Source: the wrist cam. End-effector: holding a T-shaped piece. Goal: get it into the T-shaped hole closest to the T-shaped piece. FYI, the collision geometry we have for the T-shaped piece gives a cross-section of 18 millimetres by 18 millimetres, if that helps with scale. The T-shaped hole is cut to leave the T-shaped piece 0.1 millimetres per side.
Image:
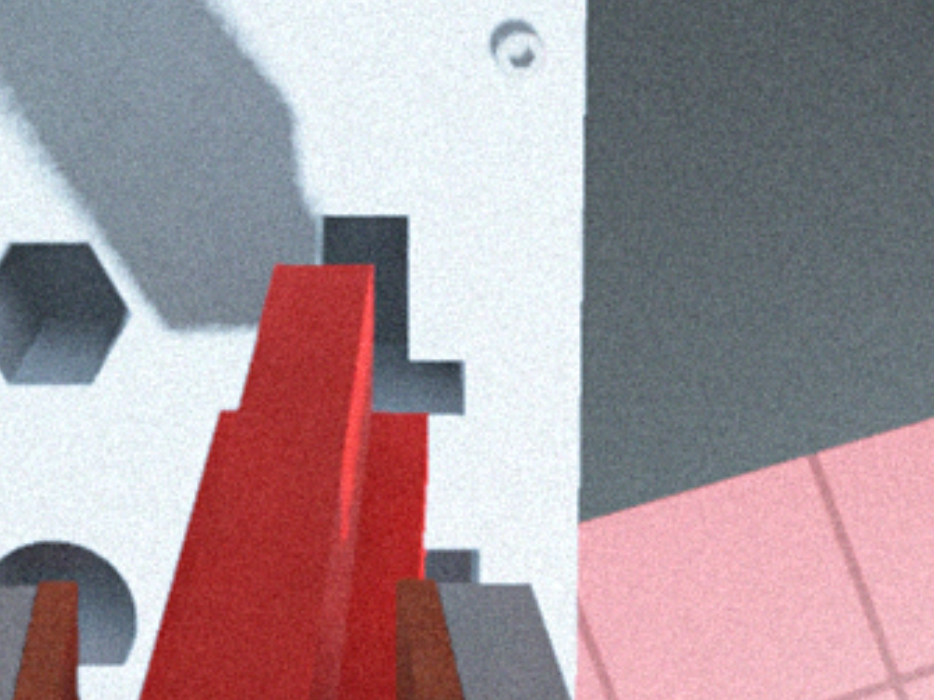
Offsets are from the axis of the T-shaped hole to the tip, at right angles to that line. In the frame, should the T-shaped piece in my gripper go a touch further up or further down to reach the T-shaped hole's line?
up

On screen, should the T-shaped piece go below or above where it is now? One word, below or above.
above

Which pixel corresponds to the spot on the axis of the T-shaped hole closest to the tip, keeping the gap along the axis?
(361, 344)

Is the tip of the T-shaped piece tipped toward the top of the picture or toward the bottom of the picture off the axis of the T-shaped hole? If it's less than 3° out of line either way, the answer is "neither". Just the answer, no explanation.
Up

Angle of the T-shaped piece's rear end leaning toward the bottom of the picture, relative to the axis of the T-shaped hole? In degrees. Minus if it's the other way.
6.0

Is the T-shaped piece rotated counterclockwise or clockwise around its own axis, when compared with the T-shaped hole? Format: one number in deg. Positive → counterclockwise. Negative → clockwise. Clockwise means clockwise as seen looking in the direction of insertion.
0.0

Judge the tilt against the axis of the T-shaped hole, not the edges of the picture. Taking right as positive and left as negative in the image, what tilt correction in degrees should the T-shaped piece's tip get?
-2.1°

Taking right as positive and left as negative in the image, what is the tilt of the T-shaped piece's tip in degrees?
2.1°

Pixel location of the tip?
(324, 363)

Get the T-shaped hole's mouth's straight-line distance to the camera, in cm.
22.8 cm

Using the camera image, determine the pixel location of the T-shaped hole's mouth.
(362, 315)

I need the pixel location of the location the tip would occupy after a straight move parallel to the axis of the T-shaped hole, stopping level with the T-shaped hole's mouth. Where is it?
(327, 334)
